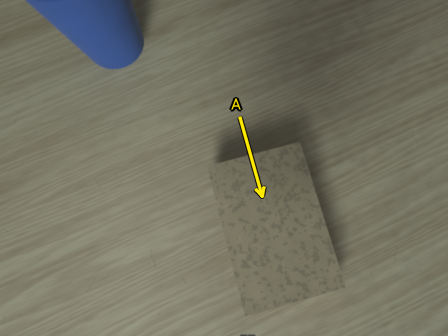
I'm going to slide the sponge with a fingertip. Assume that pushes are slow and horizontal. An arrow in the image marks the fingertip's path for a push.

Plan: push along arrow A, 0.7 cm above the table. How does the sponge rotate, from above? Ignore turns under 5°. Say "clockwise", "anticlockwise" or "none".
none
